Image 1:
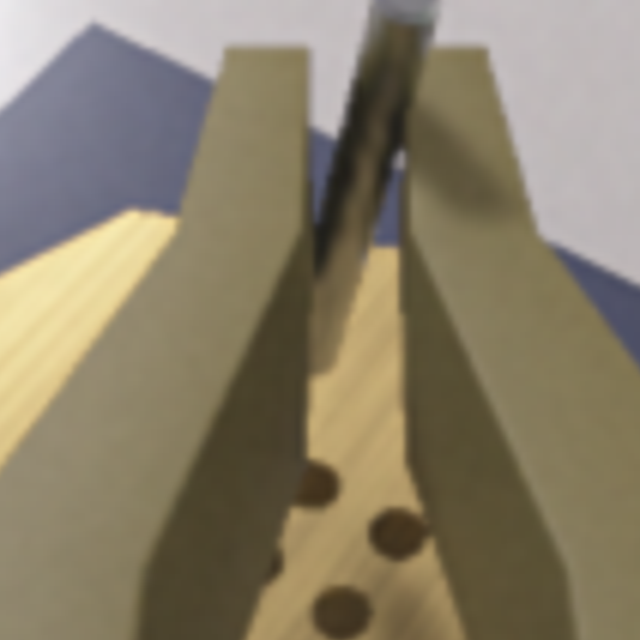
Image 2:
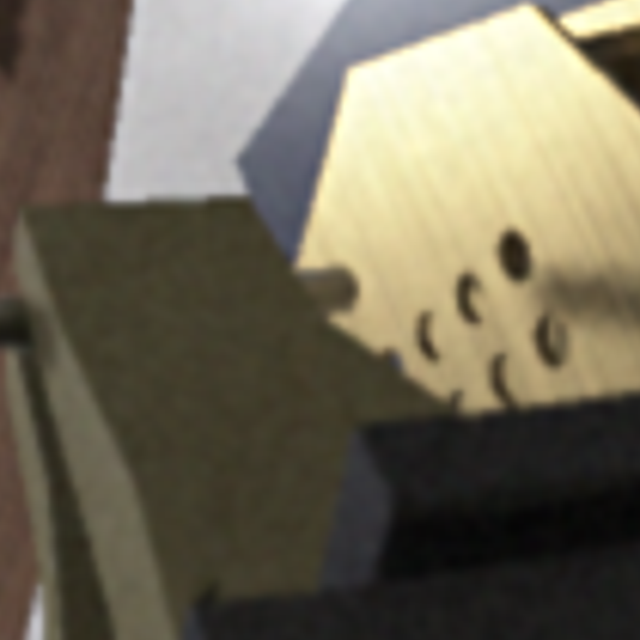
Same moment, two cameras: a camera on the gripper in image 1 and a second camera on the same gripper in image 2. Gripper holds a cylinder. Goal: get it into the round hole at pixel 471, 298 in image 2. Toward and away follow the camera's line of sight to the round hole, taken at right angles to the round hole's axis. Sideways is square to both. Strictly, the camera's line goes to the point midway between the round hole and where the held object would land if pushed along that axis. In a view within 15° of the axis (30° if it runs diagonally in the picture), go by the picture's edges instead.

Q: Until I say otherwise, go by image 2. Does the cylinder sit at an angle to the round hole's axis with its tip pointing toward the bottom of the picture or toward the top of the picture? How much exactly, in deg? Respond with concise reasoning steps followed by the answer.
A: Tip at (348, 288)
30 mm back along its center line: (76, 317)
If it were straight, that would be at (58, 351)
The difference has a component of 29.1 px toward the top of the picture
At about 11.37 px/mm, that's 29.1 / 11.37 = 2.6 mm
Its back end leans asin(2.6 / 30) = 5° that way, so its tip points toward the bottom of the picture
Answer: 5 degrees down

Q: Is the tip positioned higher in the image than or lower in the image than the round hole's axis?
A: higher

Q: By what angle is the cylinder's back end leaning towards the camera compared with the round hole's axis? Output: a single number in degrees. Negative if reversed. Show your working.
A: If it were straight, the cylinder would be seen about 59° from end-on
It's seen about 51° from end-on
Its back end leans 59 - 51 = 8° nearer to the camera, so its tip points further from the camera
Answer: 8

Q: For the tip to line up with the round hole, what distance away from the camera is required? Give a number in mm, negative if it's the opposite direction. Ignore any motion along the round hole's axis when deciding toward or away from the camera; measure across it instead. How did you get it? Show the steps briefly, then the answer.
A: Image 2: tip at (348, 288), round hole at (471, 298)
Image 1: tip at (309, 357), round hole at (311, 485)
Let g be the gap along the axis, d the offset away from image 2's camera, and s the offset downward in image 2
s ≈ -3.8 mm
In image 2 it looks 11.1 mm out along the axis: 0.82 g + 0.57 d + 0.01 s = 11.1
In image 1 it looks 0.2 mm across the axis (right is positive): -0.6 d - 0.8 s = 0.2
Solving: g = 10.3 mm, d = 4.7 mm
Answer: -4.7
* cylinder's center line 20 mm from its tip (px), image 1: (347, 221)
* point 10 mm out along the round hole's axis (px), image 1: (309, 421)
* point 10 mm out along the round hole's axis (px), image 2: (384, 321)
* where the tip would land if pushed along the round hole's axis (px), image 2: (435, 267)
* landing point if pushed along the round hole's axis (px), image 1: (311, 424)
